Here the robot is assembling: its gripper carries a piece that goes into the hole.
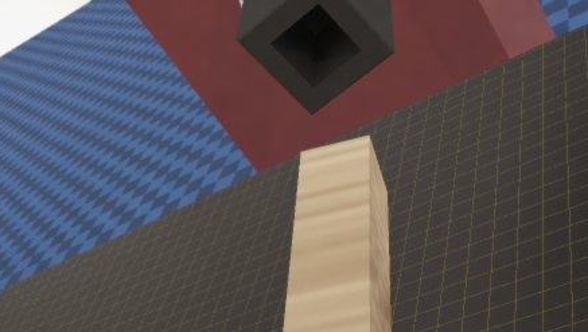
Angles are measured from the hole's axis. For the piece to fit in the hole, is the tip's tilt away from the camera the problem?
Yes
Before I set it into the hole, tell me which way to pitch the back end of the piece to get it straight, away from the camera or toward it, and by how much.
Away from the camera by 2°
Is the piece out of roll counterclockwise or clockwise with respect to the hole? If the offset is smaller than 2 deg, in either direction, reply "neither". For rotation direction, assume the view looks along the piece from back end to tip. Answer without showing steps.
Clockwise
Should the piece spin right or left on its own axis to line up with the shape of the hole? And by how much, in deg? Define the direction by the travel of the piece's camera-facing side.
Left, 24 deg
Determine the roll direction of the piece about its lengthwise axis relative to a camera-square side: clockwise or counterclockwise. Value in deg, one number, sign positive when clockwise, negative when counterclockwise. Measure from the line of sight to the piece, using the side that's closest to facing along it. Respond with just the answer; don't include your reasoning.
-18
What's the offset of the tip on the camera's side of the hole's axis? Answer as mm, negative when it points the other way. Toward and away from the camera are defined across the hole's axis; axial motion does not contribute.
-8
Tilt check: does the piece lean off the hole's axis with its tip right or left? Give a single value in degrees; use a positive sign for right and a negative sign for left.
1
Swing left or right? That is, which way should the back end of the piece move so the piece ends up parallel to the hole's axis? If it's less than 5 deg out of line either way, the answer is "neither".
neither
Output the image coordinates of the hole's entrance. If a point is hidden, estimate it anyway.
(316, 46)
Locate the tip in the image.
(345, 172)
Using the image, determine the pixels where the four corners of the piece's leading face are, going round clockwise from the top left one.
(301, 151), (369, 135), (387, 193), (322, 208)
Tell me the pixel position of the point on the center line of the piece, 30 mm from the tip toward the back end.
(341, 283)
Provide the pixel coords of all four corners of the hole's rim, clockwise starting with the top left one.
(270, 43), (318, 3), (361, 50), (313, 87)
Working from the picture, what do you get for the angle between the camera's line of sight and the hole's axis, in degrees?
27 deg
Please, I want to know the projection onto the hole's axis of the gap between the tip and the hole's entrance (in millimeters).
30 mm
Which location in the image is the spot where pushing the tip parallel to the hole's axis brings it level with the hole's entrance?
(344, 86)
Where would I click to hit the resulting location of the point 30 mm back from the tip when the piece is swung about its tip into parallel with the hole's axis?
(345, 287)
